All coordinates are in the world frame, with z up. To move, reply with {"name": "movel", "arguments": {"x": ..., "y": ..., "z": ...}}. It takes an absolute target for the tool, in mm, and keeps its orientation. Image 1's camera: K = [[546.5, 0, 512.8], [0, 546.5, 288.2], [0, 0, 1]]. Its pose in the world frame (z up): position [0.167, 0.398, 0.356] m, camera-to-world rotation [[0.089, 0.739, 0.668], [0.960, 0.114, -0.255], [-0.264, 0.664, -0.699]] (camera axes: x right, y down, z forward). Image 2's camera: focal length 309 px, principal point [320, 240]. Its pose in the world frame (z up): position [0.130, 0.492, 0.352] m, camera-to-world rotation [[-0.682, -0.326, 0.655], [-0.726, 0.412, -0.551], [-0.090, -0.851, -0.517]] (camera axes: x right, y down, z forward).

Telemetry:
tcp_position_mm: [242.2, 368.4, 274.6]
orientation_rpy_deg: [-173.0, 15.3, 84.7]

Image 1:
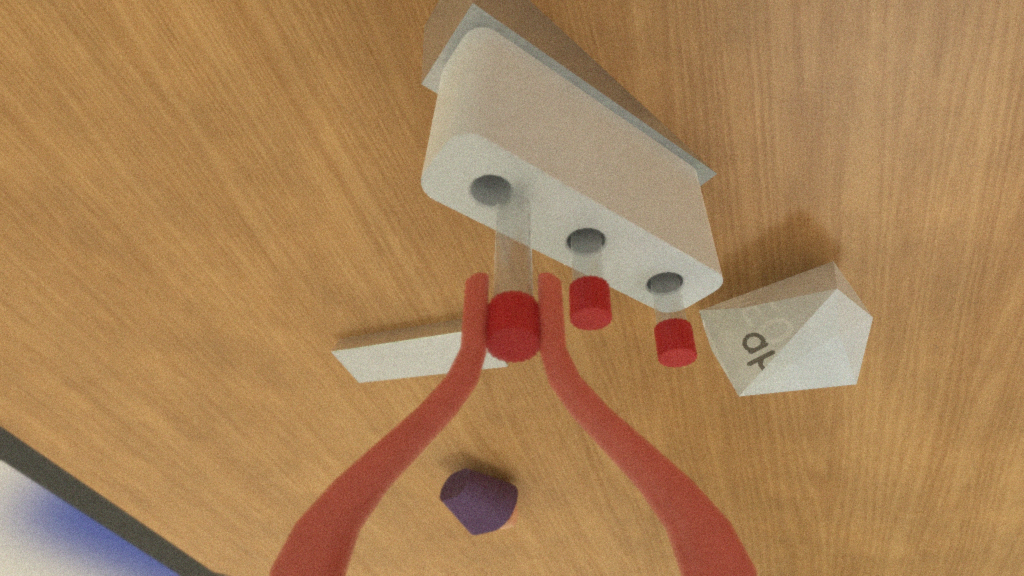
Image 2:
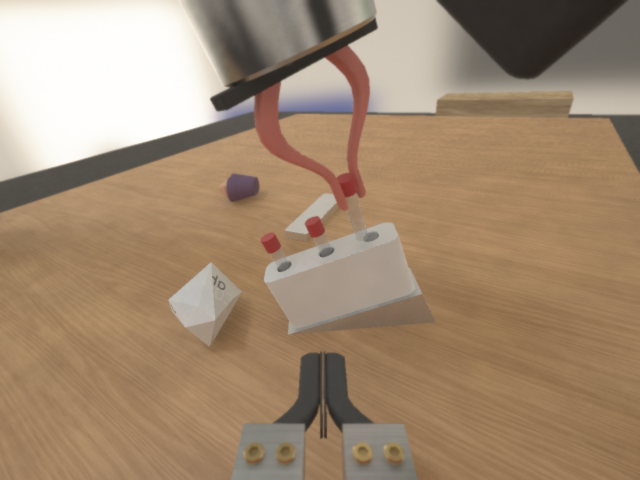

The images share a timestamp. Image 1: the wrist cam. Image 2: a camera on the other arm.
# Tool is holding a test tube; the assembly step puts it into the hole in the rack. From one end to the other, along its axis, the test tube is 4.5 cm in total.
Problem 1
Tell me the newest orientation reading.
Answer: [-173.0, 15.3, 84.7]
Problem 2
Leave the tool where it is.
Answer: {"name": "movel", "arguments": {"x": 242.2, "y": 368.4, "z": 274.6}}
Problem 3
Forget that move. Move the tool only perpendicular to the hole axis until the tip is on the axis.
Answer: {"name": "movel", "arguments": {"x": 240.5, "y": 363.1, "z": 276.1}}
